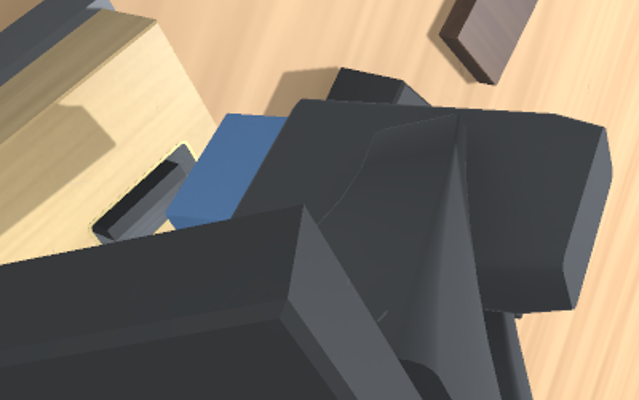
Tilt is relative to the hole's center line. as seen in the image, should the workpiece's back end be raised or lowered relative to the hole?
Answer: it should be lowered.
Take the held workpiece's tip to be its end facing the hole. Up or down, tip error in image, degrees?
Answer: Down 11°
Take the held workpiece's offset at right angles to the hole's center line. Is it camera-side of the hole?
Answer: Yes.
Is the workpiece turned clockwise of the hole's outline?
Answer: No.
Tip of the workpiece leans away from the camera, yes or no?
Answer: No
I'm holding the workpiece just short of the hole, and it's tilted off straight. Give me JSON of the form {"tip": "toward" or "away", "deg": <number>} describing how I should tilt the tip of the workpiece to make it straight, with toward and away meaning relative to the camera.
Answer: {"tip": "away", "deg": 12}
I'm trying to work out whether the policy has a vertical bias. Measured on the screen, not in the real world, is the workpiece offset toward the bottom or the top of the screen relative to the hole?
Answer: Top
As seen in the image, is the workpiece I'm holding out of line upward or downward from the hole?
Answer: upward
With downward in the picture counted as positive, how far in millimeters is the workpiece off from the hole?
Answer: -5 mm
